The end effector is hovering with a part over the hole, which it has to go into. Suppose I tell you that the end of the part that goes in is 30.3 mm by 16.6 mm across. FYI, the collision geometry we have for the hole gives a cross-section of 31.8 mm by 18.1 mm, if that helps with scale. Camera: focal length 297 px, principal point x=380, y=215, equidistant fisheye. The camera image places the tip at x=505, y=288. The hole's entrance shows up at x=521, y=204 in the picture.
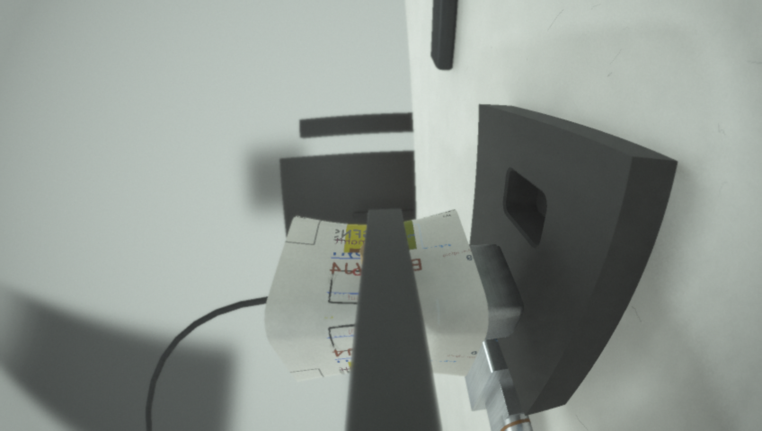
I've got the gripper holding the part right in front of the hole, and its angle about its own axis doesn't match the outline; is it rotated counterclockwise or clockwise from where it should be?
It's rotated 12° clockwise from where it should be.
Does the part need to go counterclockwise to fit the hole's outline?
Yes
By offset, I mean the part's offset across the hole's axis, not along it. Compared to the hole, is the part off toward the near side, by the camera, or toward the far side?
Toward the near side, 3.6 mm.
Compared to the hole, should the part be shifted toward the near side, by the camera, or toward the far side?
Toward the far side, 3.6 mm.
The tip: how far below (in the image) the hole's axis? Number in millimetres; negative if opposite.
28.3
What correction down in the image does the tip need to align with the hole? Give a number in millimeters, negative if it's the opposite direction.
-28.3
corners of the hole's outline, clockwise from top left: x=507, y=167, x=547, y=198, x=536, y=249, x=502, y=209
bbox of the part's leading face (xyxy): [488, 241, 525, 337]
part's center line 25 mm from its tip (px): x=431, y=294
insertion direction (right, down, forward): [1.00, -0.04, -0.01]
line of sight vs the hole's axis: 64°
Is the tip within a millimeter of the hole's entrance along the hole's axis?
no
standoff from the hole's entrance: 10.1 mm
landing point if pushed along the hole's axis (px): x=531, y=285
